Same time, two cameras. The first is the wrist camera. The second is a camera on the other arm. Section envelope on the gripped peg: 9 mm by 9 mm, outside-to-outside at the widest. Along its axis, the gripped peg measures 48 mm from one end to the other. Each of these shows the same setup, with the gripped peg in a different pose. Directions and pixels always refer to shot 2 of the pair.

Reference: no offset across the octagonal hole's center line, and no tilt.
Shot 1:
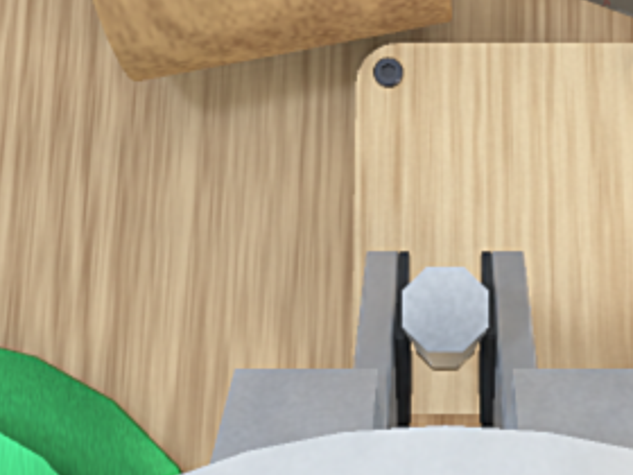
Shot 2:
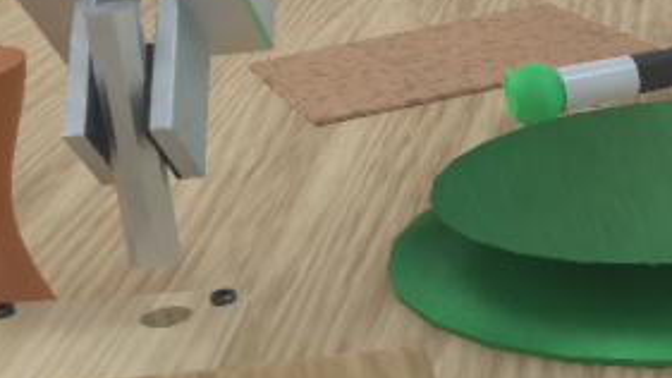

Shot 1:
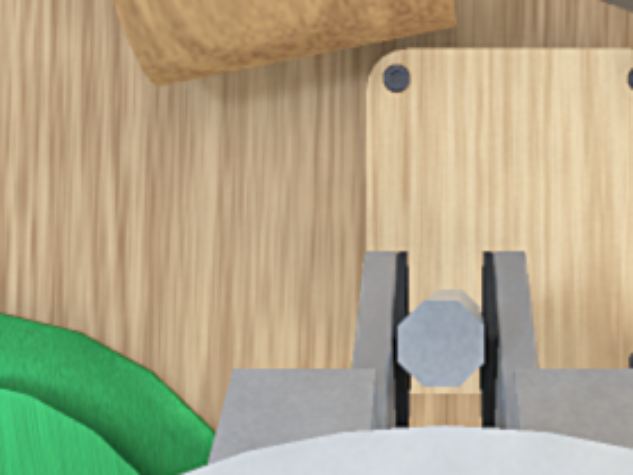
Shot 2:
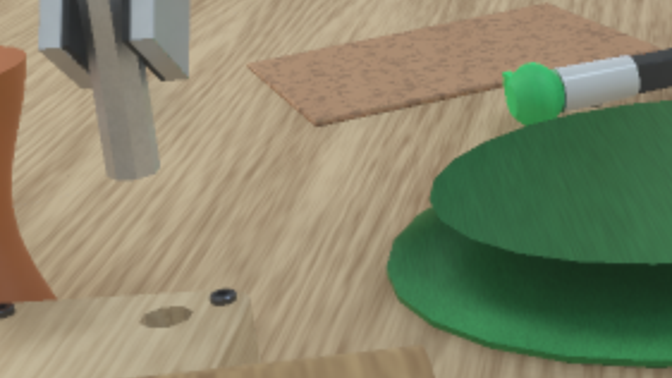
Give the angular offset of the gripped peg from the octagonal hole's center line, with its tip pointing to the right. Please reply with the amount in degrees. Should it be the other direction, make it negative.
-1
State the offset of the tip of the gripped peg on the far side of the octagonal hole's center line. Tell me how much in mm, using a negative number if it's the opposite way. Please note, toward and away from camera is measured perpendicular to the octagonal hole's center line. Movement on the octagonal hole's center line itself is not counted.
-4

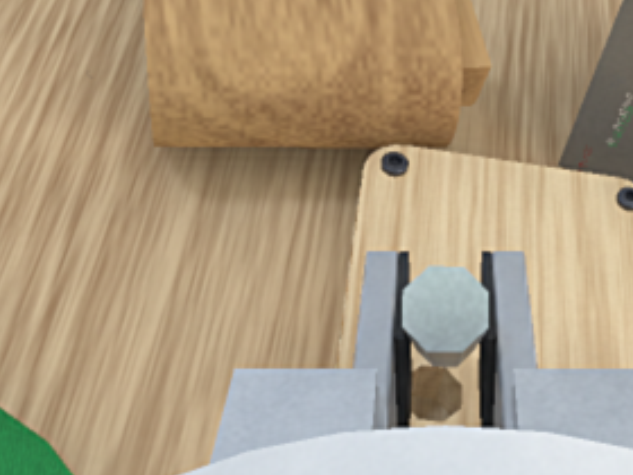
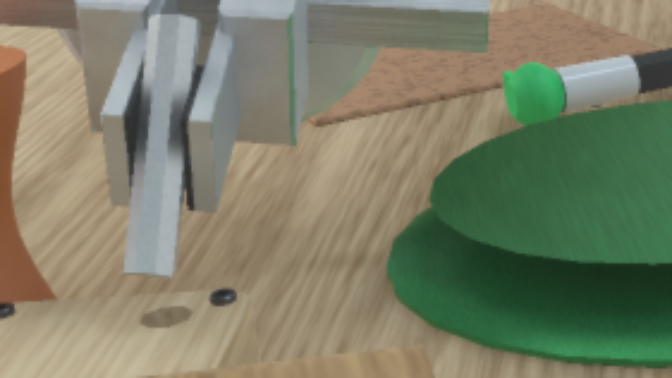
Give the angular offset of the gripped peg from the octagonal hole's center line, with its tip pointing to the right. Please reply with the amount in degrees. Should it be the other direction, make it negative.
-16
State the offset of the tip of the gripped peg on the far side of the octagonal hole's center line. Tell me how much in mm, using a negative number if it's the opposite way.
-4

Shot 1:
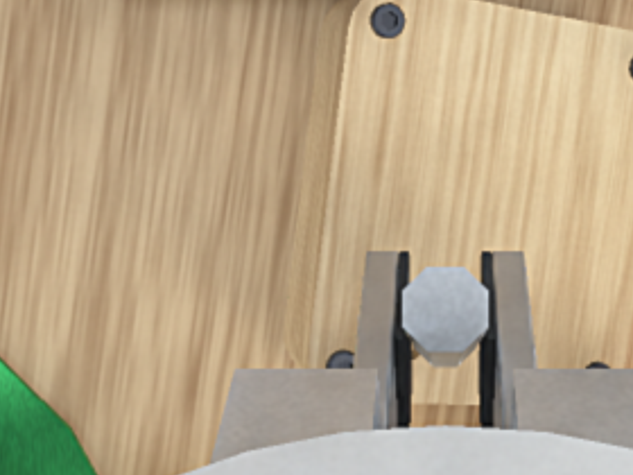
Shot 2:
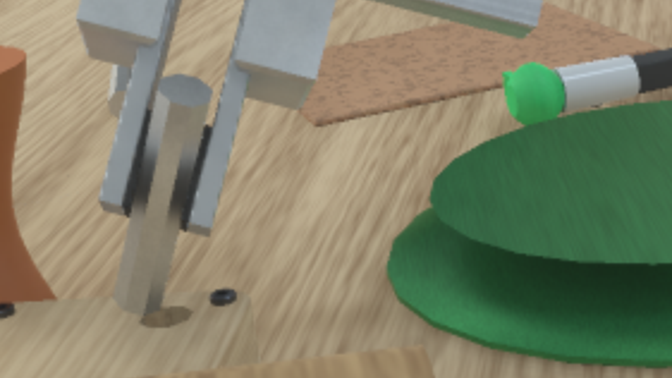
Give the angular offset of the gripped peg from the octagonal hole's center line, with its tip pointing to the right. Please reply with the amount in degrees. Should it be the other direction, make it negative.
-17
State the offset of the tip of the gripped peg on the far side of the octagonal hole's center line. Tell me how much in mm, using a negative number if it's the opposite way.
2

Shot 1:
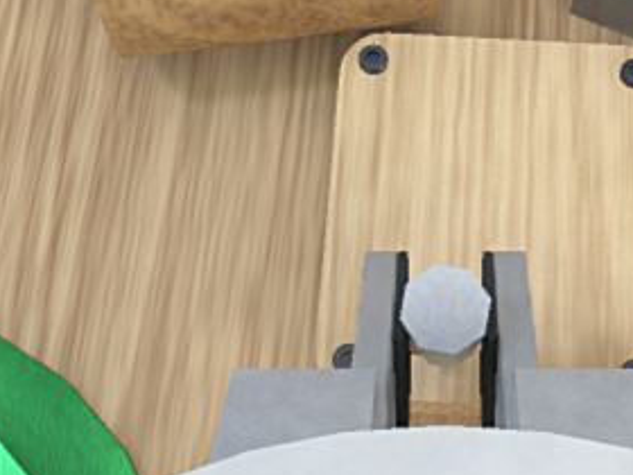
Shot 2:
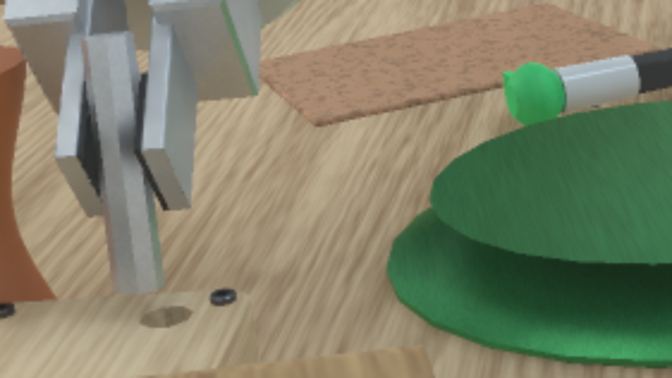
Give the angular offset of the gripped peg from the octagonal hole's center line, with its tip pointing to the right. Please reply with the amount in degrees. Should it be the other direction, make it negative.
-3
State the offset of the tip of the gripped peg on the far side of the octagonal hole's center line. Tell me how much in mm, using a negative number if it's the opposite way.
4
